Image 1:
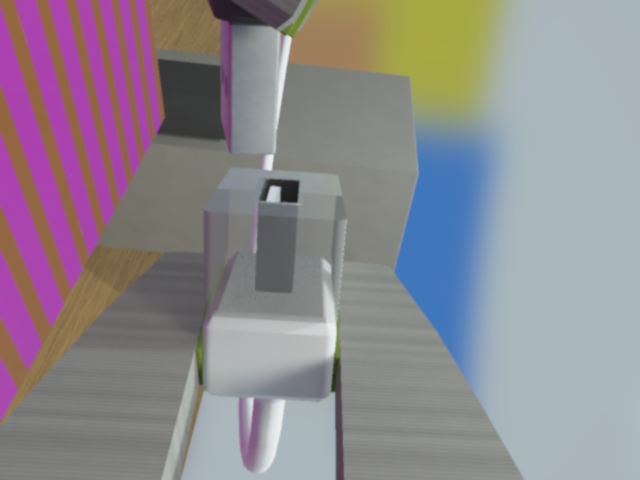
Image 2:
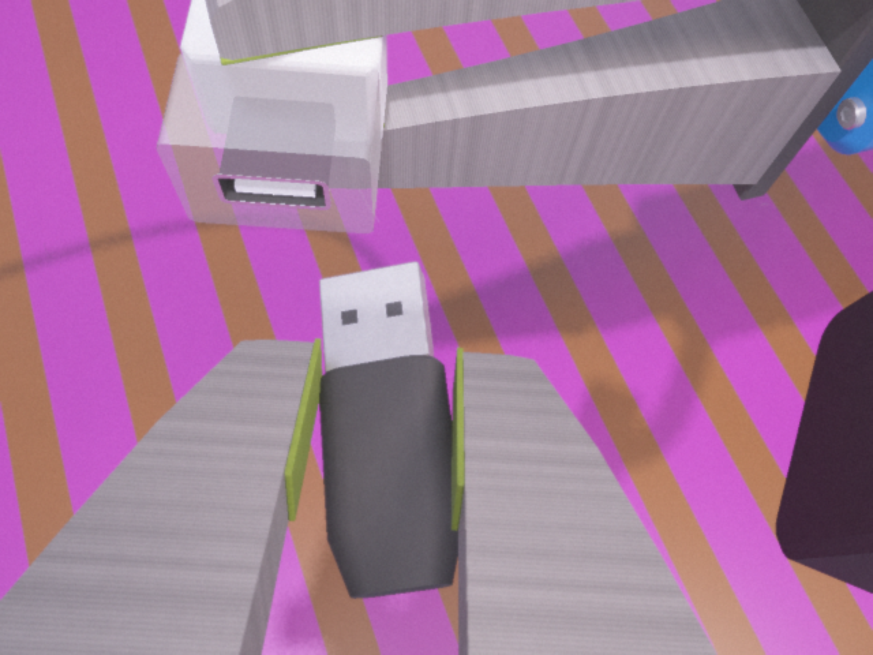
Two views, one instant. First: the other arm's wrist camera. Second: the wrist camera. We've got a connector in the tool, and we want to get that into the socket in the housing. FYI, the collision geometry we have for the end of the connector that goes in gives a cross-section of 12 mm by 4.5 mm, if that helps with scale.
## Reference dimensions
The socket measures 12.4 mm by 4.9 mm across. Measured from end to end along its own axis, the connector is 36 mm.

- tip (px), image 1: [246, 135]
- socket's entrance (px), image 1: [280, 190]
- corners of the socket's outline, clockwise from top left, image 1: [265, 178], [299, 180], [297, 203], [257, 201]
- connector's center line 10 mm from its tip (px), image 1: [247, 35]
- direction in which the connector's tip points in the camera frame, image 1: [-0.08, 0.87, 0.48]
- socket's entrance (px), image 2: [273, 192]
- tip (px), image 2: [372, 277]
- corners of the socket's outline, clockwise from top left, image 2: [216, 177], [322, 184], [326, 207], [225, 200]
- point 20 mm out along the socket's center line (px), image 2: [248, 346]
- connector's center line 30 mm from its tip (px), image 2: [396, 532]
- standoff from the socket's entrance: 9 mm
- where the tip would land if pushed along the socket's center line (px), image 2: [378, 214]
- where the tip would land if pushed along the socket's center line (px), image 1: [243, 215]

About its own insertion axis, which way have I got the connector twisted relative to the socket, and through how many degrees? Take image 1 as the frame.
Counterclockwise, through 13 degrees.

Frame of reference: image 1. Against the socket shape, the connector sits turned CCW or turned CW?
CCW

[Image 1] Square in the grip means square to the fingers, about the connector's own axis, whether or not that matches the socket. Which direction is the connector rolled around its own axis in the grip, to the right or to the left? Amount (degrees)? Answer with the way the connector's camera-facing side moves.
right, 13°

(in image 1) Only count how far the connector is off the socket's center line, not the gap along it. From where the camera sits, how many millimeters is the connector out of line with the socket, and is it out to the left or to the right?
4 mm, to the left

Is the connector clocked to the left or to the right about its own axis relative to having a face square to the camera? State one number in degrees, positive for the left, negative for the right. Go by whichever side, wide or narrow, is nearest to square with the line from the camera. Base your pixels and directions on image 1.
-6

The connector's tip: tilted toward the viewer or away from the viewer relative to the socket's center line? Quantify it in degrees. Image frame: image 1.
away, 9°

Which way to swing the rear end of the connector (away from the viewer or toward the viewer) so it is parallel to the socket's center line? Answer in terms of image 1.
away

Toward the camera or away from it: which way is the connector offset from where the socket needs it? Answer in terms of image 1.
Toward

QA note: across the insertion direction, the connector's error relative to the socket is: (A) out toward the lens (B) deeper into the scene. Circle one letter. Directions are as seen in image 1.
A

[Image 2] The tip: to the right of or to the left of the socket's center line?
right

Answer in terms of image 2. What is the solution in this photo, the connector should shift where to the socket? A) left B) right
A

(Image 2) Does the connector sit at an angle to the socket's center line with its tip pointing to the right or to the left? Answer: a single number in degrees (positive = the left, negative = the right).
9
